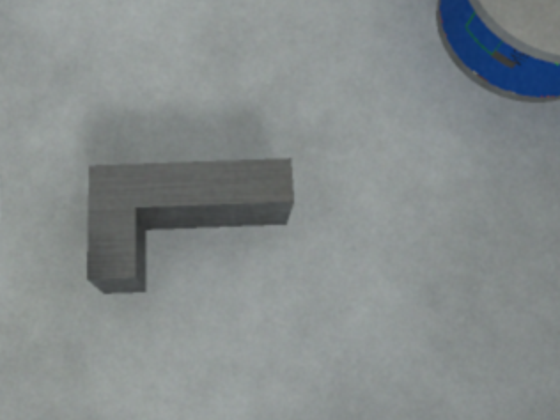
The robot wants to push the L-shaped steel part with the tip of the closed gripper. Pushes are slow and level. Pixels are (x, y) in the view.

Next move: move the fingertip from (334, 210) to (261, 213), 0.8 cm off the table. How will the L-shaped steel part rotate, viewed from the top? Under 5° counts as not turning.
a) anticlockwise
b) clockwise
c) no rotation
c
